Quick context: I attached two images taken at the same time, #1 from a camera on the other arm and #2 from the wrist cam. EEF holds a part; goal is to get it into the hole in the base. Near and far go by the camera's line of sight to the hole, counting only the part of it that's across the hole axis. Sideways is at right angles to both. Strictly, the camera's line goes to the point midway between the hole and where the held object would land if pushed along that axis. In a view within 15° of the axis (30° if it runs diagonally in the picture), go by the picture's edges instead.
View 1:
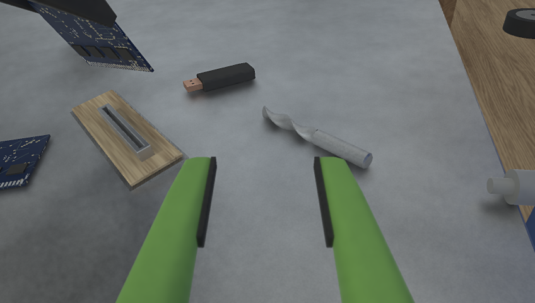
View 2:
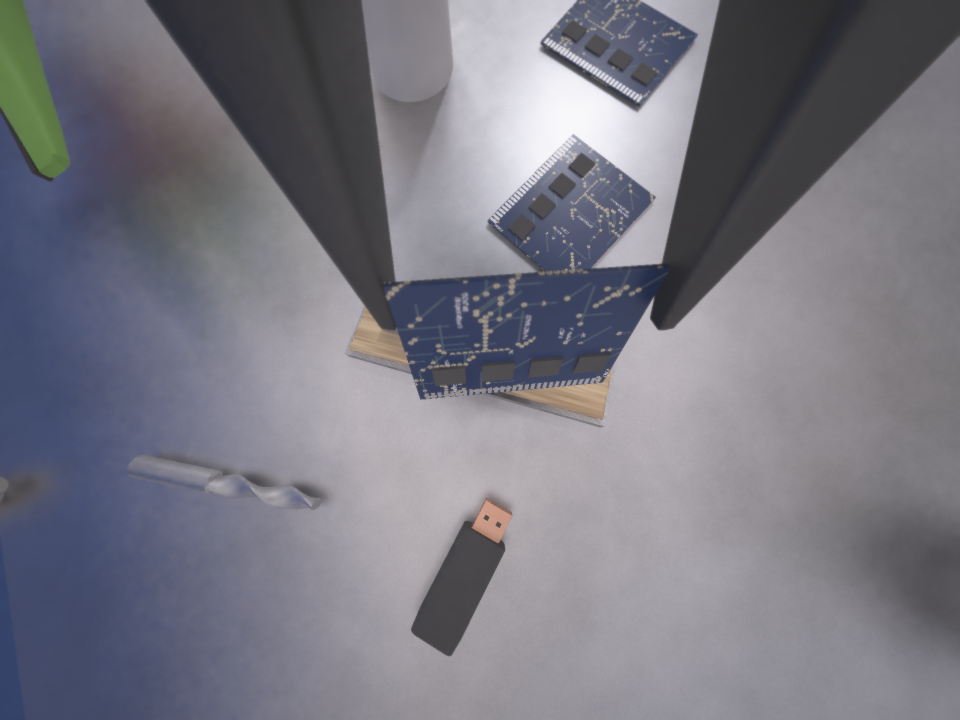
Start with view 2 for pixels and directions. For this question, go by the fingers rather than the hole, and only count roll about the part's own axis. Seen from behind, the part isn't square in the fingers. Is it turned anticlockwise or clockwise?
anticlockwise
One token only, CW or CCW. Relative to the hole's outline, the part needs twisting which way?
CW
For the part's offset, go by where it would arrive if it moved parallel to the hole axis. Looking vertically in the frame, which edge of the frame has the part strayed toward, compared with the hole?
The bottom edge
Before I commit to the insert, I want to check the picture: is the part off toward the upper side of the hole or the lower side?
It's off toward the lower side in the picture.
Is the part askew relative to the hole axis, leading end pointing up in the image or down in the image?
down
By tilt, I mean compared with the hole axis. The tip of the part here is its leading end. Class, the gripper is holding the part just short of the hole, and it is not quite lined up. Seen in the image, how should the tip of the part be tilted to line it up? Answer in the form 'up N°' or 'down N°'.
up 17°
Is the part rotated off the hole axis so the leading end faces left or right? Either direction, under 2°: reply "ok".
ok
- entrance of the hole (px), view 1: (121, 125)
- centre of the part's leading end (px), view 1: (120, 67)
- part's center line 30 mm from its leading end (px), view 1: (86, 30)
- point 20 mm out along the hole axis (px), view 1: (106, 96)
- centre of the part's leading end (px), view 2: (512, 389)
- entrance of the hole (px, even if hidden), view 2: (457, 336)
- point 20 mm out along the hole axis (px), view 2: (453, 317)
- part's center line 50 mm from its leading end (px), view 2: (531, 275)
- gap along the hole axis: 21 mm
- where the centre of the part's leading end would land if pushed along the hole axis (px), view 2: (508, 399)
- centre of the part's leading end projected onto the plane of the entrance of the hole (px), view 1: (133, 95)
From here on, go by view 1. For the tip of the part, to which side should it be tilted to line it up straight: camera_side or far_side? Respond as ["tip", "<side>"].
["tip", "camera_side"]
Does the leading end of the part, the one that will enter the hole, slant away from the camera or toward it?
away
